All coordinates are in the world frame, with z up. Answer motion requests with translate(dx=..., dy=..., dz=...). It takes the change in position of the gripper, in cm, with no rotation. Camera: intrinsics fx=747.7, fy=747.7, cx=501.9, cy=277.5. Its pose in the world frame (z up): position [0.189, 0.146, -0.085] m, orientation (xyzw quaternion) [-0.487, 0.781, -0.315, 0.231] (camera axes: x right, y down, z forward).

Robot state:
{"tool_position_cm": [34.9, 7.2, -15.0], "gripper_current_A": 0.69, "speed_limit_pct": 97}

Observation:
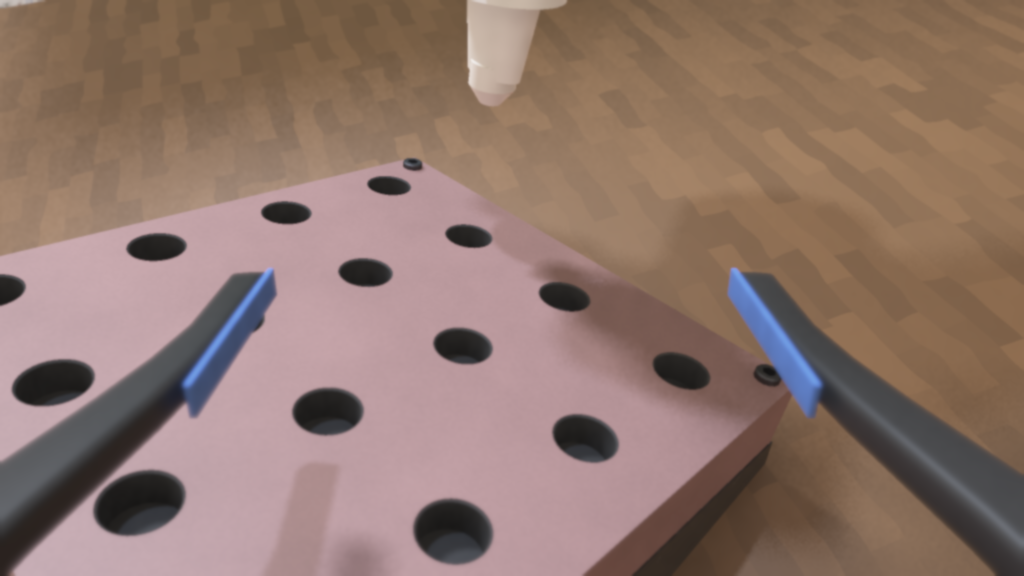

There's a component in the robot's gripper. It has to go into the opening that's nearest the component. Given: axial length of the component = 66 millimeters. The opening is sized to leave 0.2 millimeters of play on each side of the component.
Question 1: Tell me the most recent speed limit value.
97%
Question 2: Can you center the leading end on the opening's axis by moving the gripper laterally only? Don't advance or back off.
translate(dx=-0.5, dy=0.3, dz=0.1)
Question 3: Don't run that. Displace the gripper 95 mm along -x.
translate(dx=-9.5, dy=0.0, dz=0.0)
